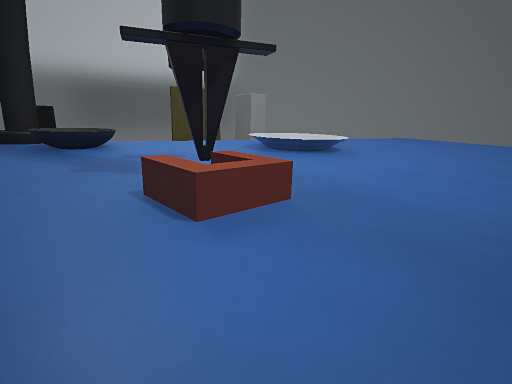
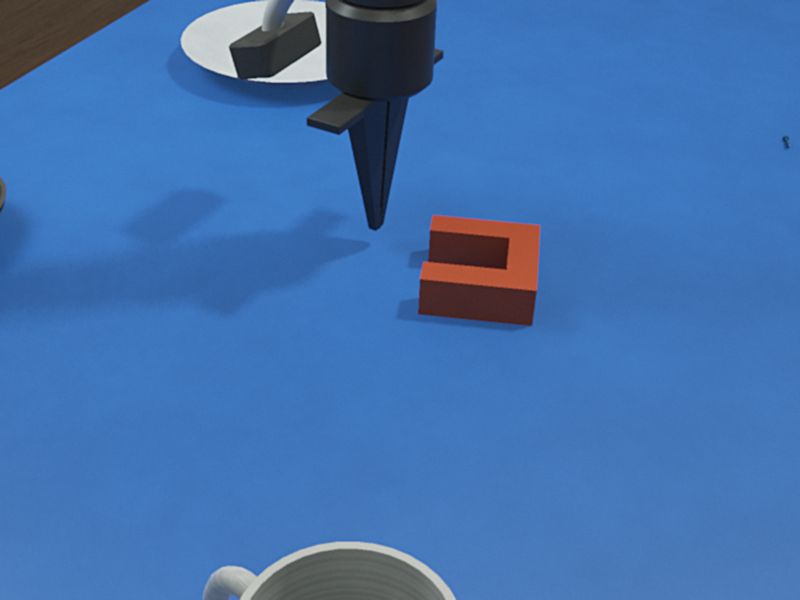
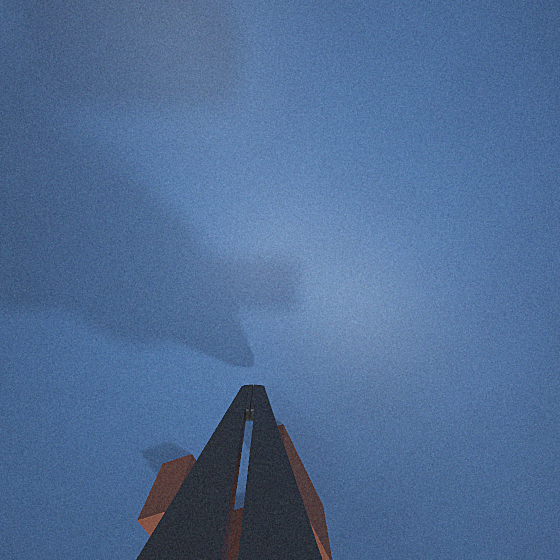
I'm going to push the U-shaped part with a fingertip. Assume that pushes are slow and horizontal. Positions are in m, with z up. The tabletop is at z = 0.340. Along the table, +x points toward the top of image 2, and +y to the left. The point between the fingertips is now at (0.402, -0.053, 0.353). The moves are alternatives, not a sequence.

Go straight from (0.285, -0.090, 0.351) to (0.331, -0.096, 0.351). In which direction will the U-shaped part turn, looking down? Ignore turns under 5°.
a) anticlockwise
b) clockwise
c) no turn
b

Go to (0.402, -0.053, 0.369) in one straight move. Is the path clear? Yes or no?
Yes

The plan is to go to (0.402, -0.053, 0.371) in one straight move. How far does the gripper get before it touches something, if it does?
All the way

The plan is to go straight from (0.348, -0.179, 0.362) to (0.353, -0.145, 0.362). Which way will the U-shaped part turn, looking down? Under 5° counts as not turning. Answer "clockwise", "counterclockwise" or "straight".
straight

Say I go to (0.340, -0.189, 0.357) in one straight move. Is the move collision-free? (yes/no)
no

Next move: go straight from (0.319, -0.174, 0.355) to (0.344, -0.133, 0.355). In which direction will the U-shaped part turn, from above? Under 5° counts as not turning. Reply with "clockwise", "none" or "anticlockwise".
clockwise

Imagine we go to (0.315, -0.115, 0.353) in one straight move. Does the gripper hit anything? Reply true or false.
true

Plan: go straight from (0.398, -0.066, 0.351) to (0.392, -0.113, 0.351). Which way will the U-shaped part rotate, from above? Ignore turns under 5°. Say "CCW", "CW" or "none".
CW

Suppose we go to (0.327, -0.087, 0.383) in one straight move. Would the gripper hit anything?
No

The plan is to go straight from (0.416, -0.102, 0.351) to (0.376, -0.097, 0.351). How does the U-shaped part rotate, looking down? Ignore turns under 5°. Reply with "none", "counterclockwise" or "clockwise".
counterclockwise

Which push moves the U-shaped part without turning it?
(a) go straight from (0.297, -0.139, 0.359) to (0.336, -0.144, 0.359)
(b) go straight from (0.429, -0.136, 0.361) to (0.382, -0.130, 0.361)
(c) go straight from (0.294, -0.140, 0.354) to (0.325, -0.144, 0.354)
(b)

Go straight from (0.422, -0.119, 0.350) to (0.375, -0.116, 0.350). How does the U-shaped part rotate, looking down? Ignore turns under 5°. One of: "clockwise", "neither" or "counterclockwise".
counterclockwise

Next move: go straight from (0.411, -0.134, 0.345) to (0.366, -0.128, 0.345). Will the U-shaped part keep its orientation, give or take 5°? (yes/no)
yes

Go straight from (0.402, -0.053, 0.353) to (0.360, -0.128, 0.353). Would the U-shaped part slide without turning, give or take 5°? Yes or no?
No
